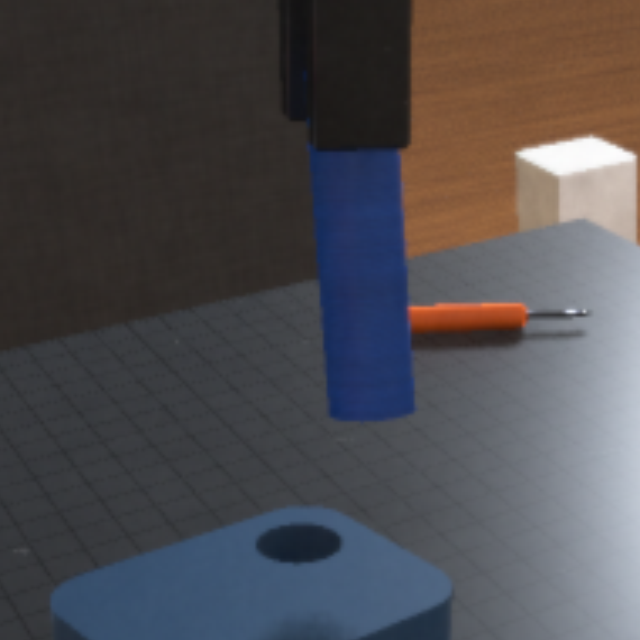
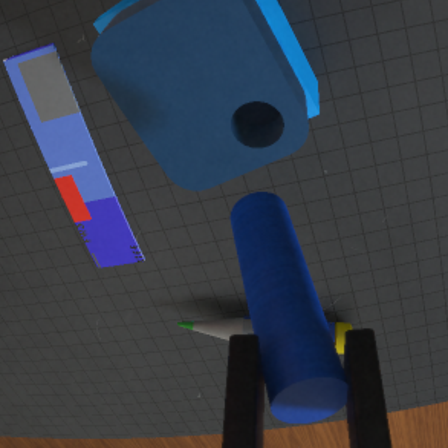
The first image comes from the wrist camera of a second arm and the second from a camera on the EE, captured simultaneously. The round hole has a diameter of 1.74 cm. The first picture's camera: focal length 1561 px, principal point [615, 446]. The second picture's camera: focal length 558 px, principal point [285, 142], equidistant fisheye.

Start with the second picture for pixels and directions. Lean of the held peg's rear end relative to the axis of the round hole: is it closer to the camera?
Yes
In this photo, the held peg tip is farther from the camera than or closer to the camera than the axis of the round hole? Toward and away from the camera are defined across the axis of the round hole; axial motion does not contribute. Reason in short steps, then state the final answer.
The second picture: tip at [258, 215], round hole at [257, 125]
The first picture: tip at [372, 411], round hole at [299, 543]
Let g be the gap along the axis, d the offset away from the second picture's camera, and s the offset to the right in the second picture
s ≈ 2.0 mm
In the second picture it looks 26.6 mm out along the axis: 0.49 g + 0.87 d - 0.01 s = 26.6
In the first picture it looks 25.7 mm out along the axis: 0.89 g + 0.04 d + 0.46 s = 25.7
Solving: g = 27.2 mm, d = 15.3 mm
So: Farther
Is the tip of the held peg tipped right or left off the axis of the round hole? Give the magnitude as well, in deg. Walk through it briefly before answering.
Tip at [258, 215]
50 mm back along its center line: [294, 343]
If it were straight, that would be at [253, 350]
The difference has a component of 40.3 px right
At about 4.37 px/mm, that's 40.3 / 4.37 = 9.2 mm
Its rear end leans asin(9.2 / 50) = 11° that way, so its tip points left
So: Left, 11°
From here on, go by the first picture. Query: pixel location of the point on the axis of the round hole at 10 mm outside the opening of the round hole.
[298, 499]
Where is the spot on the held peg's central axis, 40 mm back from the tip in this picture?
[358, 210]
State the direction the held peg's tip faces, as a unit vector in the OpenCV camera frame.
[0.03, 0.97, 0.25]
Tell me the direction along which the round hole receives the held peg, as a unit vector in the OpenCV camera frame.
[-0.06, 0.91, 0.41]
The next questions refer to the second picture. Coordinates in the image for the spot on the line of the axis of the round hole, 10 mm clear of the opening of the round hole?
[256, 141]
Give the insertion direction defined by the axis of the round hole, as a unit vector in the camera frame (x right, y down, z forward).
[-0.01, -0.52, 0.85]
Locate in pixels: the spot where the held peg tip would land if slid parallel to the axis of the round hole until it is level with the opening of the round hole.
[261, 164]
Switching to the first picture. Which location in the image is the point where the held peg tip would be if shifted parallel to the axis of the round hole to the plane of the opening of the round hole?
[372, 533]
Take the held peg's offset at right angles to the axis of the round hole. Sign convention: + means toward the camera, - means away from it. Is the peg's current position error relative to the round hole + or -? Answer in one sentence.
The error is -.
